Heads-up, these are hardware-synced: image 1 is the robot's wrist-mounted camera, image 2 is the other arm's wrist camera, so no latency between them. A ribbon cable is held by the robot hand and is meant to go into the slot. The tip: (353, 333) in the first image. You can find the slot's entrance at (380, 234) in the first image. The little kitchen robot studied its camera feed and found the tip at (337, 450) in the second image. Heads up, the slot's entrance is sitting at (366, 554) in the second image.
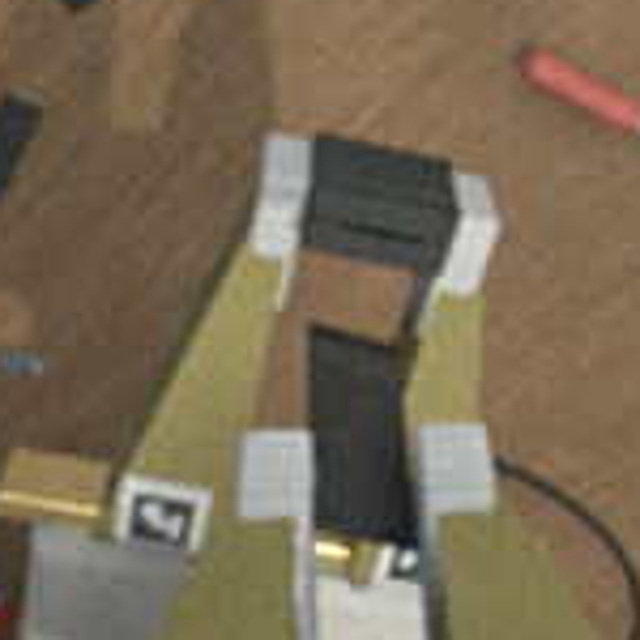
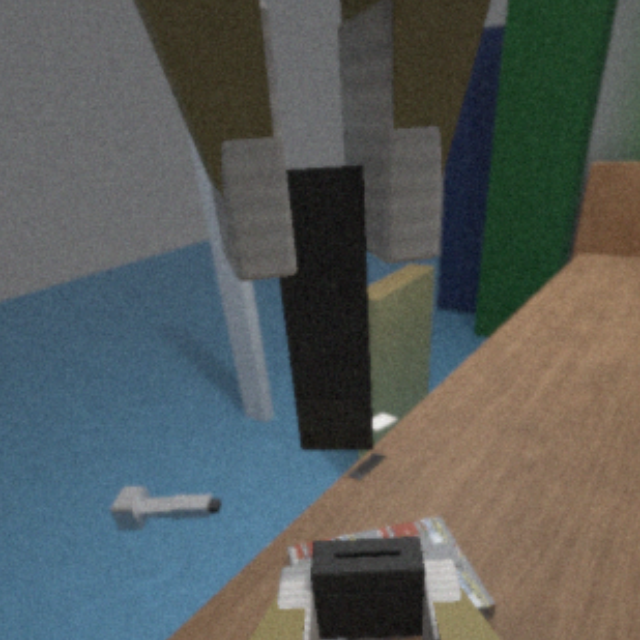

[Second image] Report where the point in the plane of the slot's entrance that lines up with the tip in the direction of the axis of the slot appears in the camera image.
(346, 559)
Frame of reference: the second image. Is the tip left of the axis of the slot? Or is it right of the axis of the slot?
left
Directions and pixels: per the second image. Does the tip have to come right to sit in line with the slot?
yes
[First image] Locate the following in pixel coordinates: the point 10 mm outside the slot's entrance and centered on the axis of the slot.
(382, 266)
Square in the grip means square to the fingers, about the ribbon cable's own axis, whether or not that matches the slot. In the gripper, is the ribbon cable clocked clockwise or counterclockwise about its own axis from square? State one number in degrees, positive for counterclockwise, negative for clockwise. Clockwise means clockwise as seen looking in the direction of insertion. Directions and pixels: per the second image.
-22
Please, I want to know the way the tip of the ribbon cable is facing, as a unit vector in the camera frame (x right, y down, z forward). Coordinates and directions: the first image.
[0.00, -0.57, 0.82]
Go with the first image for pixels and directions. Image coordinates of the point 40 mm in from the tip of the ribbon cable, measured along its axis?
(363, 523)
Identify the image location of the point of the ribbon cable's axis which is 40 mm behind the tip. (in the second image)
(315, 192)
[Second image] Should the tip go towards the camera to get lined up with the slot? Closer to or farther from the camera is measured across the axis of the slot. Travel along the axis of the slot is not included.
no
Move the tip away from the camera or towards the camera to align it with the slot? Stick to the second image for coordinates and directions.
away
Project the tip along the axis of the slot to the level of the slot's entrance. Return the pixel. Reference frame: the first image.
(350, 237)
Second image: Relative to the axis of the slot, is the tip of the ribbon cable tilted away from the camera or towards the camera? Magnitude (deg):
towards, 3°
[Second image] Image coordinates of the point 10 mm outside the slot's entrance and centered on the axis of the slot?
(365, 518)
